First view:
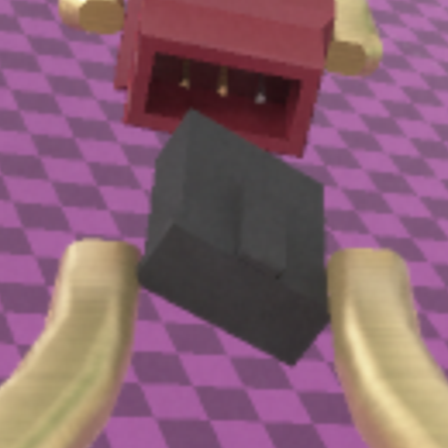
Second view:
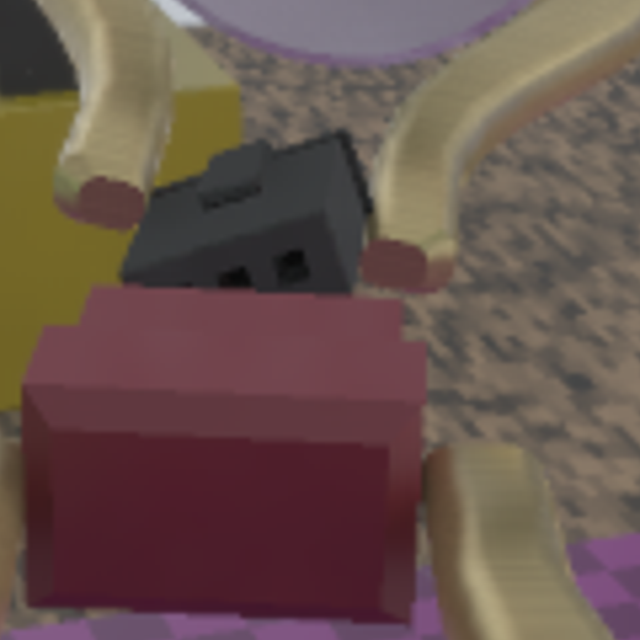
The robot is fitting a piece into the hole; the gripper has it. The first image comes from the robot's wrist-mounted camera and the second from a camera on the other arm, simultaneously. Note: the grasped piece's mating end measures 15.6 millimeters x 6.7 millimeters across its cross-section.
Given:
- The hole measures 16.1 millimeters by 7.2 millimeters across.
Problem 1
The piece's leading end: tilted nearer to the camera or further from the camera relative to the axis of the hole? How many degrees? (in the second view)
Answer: Nearer, 3 deg
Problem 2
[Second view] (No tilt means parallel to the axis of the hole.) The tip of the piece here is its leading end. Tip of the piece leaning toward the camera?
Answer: Yes
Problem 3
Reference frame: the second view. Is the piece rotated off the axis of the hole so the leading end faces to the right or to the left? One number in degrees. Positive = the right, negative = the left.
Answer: -1
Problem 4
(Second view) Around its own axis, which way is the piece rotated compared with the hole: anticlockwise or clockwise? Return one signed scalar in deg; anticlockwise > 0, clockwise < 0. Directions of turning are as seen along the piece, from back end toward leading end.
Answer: -21
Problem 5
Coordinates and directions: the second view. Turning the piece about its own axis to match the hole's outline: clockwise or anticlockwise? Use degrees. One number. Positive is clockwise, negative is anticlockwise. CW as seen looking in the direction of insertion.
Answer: -21
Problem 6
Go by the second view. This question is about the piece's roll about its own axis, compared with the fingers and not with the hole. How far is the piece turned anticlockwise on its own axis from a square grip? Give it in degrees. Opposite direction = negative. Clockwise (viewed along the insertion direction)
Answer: -31
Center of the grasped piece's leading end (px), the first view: [240, 170]
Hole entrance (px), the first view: [222, 96]
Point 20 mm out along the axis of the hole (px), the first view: [221, 180]
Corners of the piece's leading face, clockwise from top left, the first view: [190, 106], [323, 183], [287, 231], [155, 157]
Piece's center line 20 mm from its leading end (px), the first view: [235, 277]
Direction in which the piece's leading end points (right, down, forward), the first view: [-0.02, -0.60, 0.80]
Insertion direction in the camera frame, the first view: [-0.04, -0.56, 0.83]
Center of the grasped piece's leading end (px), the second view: [235, 285]
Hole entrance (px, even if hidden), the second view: [246, 371]
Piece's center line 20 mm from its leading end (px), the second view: [256, 212]
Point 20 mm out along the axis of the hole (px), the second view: [264, 271]
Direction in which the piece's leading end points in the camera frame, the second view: [-0.05, 0.40, -0.91]
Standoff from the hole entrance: 16.8 mm
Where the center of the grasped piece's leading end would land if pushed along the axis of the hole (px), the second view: [217, 370]
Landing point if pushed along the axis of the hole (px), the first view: [240, 100]
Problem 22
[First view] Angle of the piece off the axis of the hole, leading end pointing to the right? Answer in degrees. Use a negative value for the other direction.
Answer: +1
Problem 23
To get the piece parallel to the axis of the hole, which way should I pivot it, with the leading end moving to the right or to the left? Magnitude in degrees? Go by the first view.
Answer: Left, 1 deg
